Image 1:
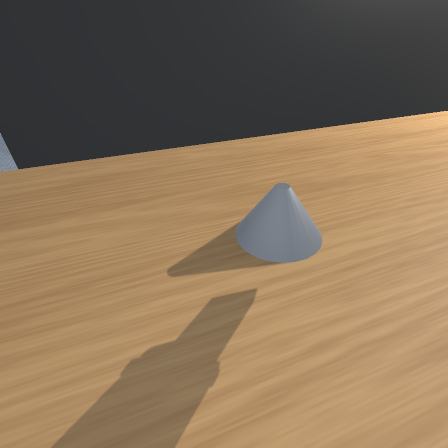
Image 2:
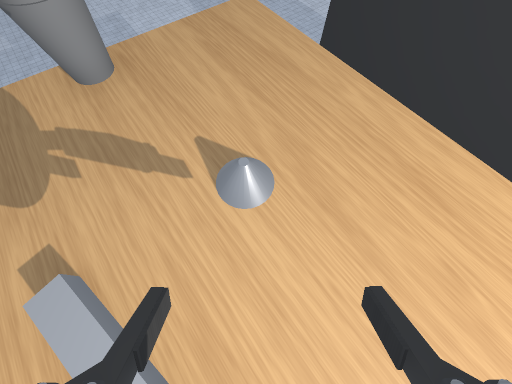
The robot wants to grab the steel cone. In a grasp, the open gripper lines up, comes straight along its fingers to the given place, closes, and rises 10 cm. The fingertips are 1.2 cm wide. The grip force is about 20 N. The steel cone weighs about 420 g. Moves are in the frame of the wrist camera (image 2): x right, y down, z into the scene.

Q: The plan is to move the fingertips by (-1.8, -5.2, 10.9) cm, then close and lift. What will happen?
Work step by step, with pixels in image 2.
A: Open fingertips: (194, 193) and (292, 193)
Their height above the table: 2.0 cm
Way in: clear.
Between the pads: nothing. They close 0.2 cm short of it.
Answer: The fingers miss it, and close on air.
